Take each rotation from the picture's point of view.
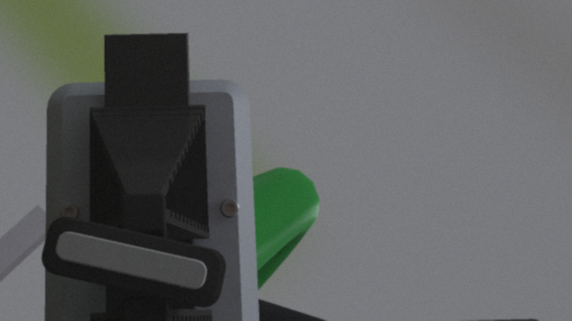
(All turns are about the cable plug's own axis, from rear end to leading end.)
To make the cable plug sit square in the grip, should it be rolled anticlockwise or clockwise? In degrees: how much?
14 deg anticlockwise
